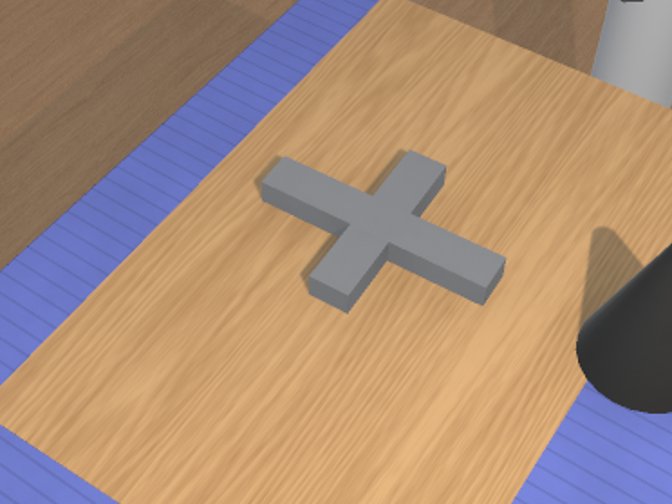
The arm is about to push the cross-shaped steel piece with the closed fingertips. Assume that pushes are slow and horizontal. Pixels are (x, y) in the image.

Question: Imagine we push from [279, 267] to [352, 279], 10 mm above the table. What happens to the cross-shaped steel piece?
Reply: It slides, and turns counterclockwise by about 25° (seen from above).
